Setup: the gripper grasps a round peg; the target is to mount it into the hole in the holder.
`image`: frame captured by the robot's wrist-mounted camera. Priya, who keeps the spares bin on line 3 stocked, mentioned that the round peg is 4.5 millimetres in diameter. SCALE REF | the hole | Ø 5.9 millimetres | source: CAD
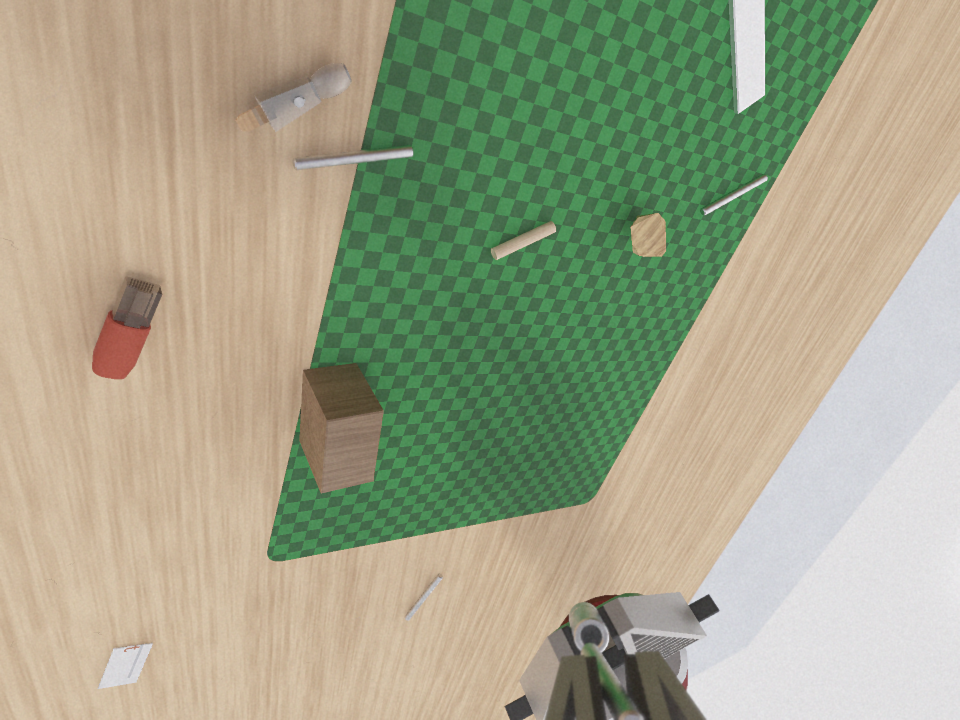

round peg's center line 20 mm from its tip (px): (604, 677)
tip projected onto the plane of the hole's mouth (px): (583, 635)
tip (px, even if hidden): (590, 652)
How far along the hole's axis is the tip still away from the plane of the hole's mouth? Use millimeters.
Can't tell exactly from nearly end-on: probably 7 to 26 mm. A look from the side would help.
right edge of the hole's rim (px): (602, 636)
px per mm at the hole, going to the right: 3.7
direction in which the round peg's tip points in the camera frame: [0.02, 0.20, 0.98]
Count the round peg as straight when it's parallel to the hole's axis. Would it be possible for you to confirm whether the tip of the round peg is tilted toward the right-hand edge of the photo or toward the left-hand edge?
It is tilted toward the left-hand edge.
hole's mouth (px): (591, 636)
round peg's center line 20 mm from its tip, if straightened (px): (599, 678)
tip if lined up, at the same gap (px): (598, 654)
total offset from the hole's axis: 2 mm
